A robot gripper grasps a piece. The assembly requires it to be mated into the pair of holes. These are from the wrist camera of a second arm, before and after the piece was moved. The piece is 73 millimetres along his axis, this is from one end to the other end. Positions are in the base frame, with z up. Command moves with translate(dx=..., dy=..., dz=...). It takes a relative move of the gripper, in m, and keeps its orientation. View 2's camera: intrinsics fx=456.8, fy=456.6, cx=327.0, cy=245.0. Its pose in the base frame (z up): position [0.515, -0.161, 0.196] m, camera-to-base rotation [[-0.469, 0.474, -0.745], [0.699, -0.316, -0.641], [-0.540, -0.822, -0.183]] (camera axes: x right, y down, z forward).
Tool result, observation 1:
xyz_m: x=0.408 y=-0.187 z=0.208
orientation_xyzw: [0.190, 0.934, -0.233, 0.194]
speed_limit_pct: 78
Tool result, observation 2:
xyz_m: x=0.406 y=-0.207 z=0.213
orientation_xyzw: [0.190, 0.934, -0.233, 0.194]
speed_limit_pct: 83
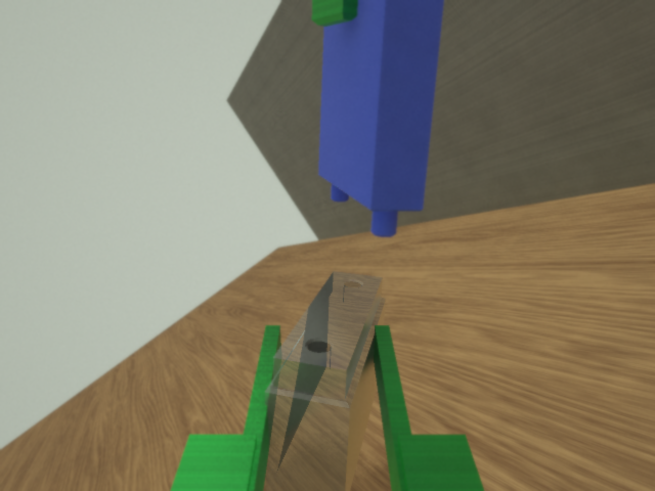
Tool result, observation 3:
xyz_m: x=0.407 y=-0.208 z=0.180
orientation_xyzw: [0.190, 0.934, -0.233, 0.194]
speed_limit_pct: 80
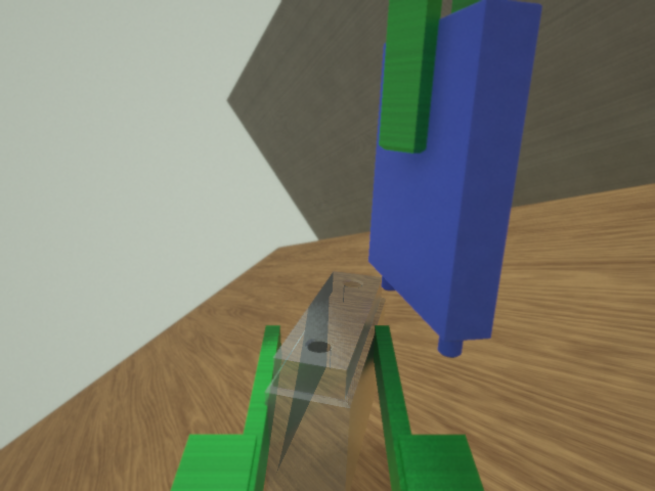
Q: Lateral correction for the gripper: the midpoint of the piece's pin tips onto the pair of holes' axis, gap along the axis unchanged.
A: translate(dx=0.006, dy=-0.017, dz=0.012)
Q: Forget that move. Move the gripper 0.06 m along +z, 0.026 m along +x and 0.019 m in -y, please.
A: translate(dx=0.026, dy=-0.019, dz=0.060)
